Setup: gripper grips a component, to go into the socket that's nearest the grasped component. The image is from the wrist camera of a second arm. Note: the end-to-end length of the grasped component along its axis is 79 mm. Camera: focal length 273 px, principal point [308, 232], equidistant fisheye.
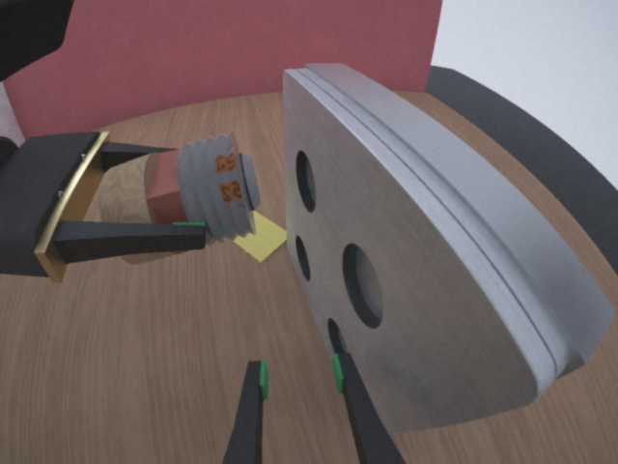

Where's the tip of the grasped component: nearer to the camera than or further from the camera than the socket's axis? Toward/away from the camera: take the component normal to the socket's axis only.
further
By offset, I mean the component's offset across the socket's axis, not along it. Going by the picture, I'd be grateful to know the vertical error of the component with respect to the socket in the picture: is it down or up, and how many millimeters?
Up, 6 mm
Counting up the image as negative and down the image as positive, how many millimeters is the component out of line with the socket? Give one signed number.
-6 mm
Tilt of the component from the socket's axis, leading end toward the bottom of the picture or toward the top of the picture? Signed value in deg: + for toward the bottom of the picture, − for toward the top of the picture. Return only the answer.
-2
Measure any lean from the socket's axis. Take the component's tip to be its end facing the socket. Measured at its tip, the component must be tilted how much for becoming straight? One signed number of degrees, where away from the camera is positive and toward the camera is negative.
+7°
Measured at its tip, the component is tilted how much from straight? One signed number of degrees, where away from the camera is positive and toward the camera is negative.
-7°
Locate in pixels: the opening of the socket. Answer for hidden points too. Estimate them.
[305, 181]
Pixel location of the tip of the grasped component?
[256, 179]
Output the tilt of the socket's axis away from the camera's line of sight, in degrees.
75
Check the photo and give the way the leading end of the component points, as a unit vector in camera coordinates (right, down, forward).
[0.97, -0.23, 0.12]
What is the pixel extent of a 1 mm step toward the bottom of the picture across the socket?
1.8
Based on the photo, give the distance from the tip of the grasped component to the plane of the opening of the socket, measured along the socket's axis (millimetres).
26
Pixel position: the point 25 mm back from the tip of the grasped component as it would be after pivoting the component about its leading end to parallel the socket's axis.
[210, 189]
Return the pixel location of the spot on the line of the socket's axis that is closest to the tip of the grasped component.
[258, 190]
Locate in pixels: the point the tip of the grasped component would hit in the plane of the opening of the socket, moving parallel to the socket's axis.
[301, 171]
